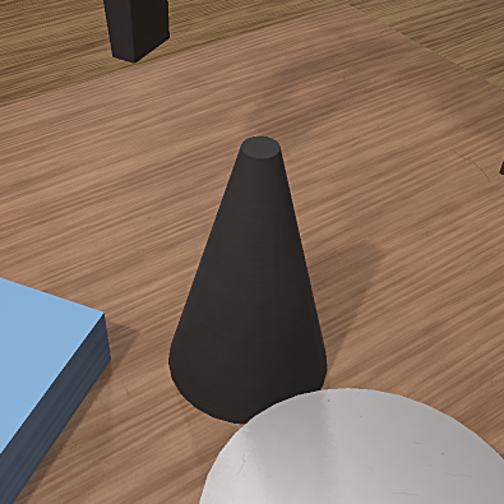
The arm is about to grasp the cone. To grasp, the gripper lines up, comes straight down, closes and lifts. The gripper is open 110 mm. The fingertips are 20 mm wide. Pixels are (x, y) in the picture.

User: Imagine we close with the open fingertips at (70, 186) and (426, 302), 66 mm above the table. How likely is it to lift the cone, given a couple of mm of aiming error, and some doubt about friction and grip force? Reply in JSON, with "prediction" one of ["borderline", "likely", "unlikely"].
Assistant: {"prediction": "borderline"}
